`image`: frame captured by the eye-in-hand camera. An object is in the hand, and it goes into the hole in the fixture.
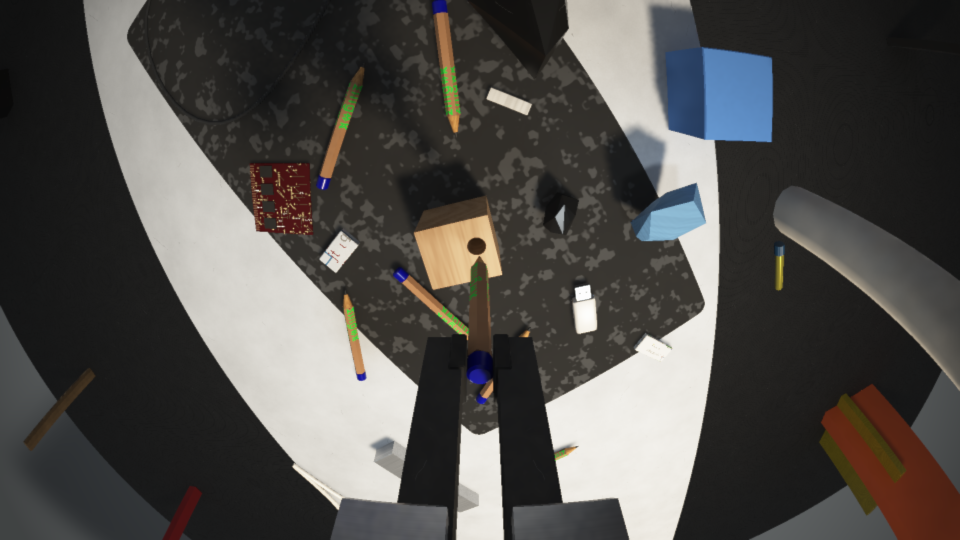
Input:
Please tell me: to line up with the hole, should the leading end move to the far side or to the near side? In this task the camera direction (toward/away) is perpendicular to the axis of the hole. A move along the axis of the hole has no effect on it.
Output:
far side

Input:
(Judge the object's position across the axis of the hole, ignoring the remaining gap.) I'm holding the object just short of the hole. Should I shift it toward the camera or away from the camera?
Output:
I should shift it away from the camera.

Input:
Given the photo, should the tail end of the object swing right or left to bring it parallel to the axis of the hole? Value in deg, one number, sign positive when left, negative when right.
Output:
0

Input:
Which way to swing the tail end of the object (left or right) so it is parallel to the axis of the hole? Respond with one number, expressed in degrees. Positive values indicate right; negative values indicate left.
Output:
0

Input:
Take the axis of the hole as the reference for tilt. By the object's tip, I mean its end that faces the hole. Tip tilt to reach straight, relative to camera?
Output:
2° away from the camera.

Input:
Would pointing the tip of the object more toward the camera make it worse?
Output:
Yes

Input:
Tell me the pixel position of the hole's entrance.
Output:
[476, 246]

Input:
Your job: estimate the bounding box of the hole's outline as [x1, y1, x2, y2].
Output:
[467, 237, 486, 255]

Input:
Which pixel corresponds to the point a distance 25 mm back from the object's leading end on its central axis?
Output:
[479, 278]

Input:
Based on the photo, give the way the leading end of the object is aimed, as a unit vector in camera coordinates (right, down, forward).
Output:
[0.00, -0.47, 0.88]

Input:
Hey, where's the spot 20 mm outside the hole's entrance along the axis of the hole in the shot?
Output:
[476, 259]

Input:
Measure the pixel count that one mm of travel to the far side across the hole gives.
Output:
1.5

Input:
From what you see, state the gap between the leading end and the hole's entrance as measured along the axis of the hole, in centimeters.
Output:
2.3 cm

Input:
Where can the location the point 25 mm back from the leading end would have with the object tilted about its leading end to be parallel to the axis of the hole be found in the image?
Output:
[479, 276]
